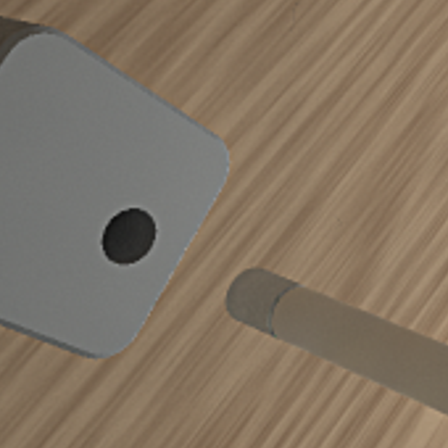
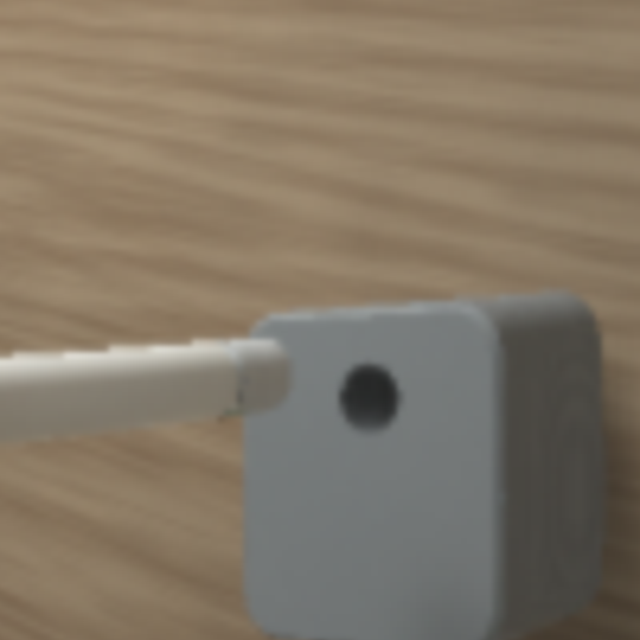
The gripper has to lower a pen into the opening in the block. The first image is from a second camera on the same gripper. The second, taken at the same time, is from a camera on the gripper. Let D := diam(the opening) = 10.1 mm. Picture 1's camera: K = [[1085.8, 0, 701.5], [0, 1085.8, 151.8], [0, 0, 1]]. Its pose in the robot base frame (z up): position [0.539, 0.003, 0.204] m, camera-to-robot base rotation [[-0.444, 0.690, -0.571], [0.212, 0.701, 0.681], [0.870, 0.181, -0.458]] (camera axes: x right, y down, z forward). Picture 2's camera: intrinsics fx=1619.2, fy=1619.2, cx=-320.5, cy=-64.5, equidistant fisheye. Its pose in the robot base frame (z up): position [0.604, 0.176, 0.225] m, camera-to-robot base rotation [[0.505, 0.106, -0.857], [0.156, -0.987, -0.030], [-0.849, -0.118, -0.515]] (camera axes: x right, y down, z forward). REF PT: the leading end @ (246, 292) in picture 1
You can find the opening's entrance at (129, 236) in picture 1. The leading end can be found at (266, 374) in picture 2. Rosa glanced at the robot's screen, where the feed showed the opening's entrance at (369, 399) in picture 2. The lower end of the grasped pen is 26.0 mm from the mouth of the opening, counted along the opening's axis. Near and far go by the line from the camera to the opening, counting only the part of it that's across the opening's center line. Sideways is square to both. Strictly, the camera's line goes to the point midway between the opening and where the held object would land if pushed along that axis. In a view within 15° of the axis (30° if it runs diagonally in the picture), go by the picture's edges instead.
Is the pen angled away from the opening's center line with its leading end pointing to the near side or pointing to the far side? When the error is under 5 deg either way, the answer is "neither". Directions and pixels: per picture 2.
neither
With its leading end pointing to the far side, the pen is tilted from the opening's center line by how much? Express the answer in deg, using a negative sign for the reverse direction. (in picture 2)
+3
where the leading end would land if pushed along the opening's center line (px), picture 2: (378, 360)
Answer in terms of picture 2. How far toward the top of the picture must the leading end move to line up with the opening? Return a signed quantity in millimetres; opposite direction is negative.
-5.2
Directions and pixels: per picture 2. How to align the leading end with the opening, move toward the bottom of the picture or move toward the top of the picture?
down
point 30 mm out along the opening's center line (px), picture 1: (245, 276)
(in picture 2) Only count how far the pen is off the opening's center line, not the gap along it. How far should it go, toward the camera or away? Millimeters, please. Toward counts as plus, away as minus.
-2.3 mm
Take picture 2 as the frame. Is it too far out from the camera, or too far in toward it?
Too far in toward the camera, 2.3 mm.
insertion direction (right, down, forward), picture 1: [-0.87, -0.18, 0.46]
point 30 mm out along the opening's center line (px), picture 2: (237, 419)
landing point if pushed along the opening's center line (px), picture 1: (147, 257)
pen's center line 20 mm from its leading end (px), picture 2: (170, 385)
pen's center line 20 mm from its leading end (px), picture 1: (328, 328)
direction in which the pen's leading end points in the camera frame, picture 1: [-0.85, -0.22, 0.47]
